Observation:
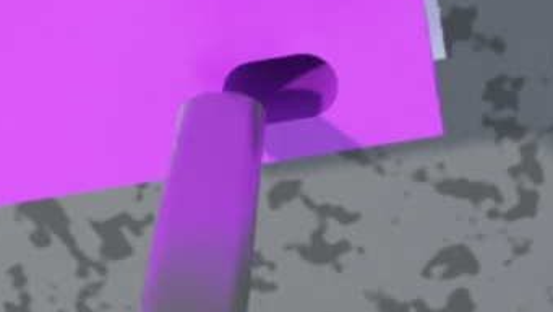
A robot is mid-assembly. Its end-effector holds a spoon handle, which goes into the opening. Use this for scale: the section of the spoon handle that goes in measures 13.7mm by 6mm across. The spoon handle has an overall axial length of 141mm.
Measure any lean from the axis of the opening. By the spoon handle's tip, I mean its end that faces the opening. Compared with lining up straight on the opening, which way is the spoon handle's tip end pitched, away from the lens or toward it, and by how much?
Toward the lens, 6°
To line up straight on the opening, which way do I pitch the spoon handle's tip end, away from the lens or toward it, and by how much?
Away from the lens, 6°
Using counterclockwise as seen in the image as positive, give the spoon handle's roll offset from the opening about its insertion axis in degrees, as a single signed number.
-11
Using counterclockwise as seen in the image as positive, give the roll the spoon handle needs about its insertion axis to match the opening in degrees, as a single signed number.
11
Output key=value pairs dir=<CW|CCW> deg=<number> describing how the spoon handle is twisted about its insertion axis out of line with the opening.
dir=CW deg=11
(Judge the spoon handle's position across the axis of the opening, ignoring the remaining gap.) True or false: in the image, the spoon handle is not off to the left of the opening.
False
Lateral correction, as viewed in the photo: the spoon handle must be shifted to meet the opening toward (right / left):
Right
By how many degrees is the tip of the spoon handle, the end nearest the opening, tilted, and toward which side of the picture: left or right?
3° to the left
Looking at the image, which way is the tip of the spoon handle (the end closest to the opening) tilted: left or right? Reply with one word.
left
